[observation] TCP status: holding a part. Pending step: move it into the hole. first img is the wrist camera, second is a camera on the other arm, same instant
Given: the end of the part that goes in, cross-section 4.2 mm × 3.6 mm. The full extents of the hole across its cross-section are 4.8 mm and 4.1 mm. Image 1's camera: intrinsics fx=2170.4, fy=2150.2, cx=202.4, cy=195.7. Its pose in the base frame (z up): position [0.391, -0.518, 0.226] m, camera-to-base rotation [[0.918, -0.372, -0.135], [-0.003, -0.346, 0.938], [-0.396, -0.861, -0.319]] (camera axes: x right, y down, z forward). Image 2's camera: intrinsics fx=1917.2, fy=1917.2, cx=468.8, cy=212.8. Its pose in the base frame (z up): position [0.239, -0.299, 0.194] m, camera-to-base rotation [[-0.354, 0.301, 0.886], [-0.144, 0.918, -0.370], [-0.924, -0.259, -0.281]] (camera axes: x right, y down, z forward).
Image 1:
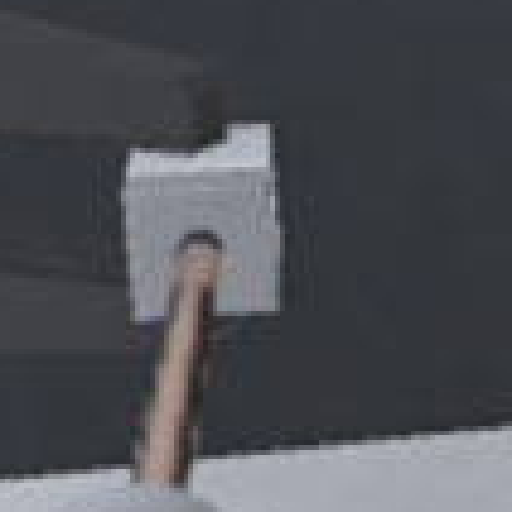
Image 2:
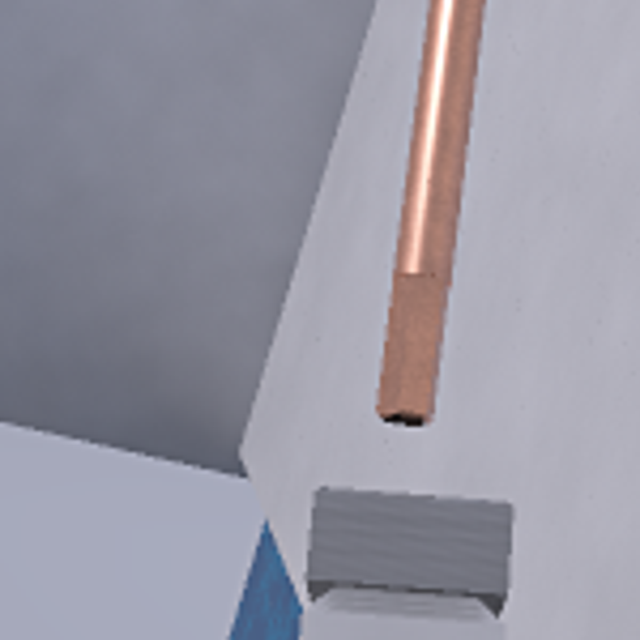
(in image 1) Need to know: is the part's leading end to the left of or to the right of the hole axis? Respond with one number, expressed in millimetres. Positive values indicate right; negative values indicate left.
0
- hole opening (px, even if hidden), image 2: (412, 513)
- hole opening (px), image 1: (201, 252)
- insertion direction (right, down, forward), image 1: [0.03, -0.28, 0.96]
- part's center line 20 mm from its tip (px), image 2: (438, 149)
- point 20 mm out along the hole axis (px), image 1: (194, 323)
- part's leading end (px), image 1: (199, 262)

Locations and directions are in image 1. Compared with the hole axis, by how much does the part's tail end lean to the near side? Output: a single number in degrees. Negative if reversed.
-3

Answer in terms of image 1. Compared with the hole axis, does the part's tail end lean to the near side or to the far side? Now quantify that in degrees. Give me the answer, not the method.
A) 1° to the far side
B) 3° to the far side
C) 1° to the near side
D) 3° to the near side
B
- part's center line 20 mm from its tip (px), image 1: (184, 345)
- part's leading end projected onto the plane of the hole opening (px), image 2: (396, 512)

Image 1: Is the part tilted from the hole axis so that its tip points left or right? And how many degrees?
right, 1°

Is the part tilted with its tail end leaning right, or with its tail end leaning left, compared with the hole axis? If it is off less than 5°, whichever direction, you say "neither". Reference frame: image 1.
neither
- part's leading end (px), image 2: (403, 420)

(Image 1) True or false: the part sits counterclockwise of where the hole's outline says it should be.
False.

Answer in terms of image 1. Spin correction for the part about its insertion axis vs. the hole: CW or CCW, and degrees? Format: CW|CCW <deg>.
CCW 12
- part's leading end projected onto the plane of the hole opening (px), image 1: (201, 241)
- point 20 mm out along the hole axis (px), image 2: (435, 236)

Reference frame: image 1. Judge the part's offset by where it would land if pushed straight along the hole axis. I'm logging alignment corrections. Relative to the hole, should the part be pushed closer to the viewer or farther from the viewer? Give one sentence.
It should be pushed farther from the viewer.

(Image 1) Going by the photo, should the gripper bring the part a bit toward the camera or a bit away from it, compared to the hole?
A bit away from the camera, 1 mm.
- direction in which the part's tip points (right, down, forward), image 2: [-0.11, 0.94, -0.32]
